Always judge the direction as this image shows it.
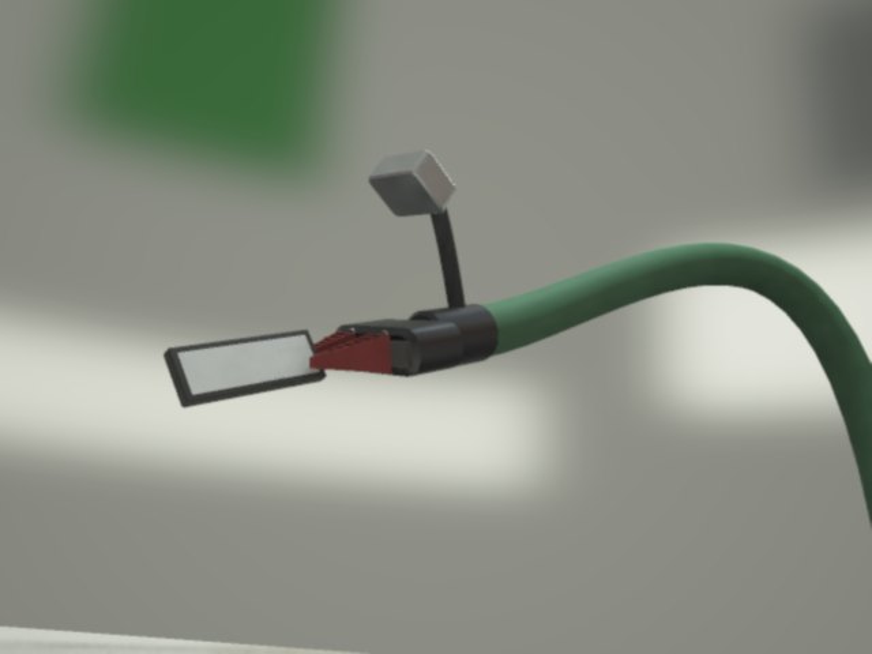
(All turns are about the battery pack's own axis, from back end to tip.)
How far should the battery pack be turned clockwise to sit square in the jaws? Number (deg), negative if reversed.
30

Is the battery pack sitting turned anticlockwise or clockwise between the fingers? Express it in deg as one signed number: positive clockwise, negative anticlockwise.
-30
